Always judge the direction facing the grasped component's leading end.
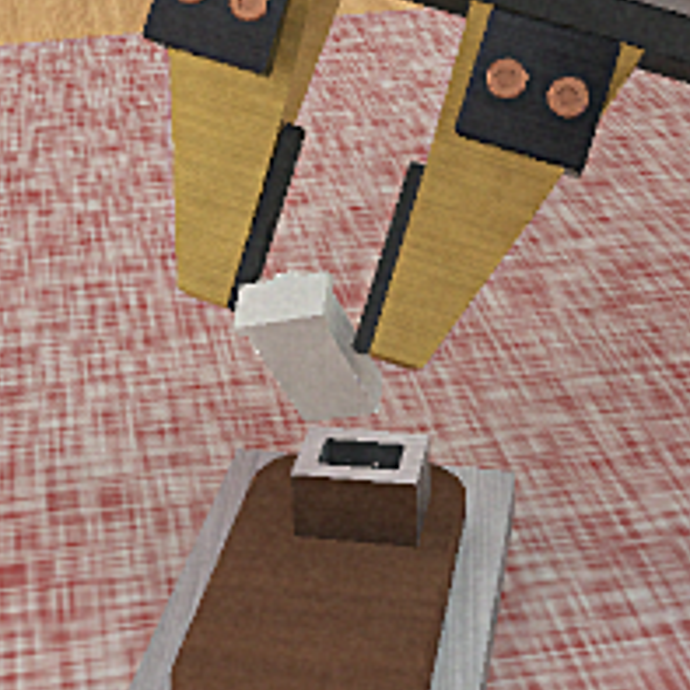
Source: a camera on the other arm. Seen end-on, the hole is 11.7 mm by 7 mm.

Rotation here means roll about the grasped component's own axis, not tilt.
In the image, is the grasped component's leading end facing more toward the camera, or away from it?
Away
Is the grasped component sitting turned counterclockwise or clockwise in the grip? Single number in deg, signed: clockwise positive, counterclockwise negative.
14
